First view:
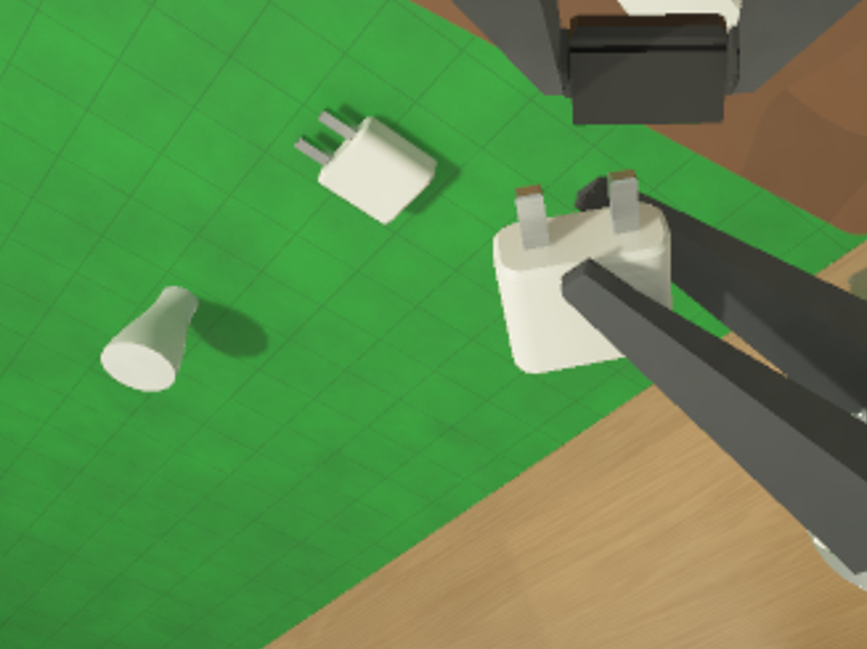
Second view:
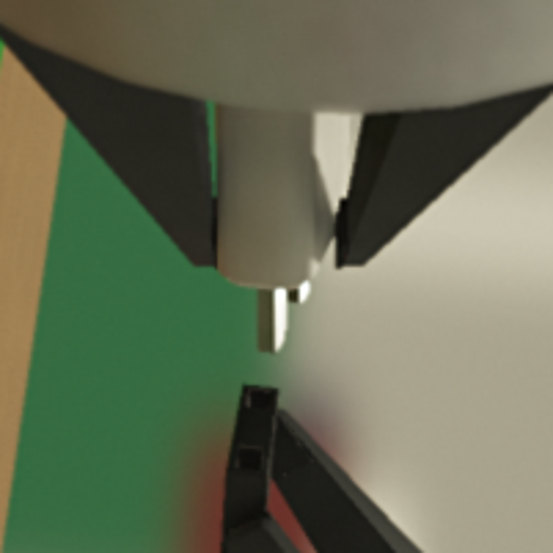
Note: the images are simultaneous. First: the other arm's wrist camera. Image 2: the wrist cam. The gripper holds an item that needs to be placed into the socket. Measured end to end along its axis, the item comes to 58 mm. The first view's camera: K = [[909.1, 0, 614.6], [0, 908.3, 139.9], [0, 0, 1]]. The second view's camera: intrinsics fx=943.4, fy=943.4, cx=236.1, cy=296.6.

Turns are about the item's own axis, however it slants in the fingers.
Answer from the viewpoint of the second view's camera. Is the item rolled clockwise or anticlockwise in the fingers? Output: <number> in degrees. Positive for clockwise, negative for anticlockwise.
+16.1
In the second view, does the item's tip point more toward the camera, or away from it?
Away
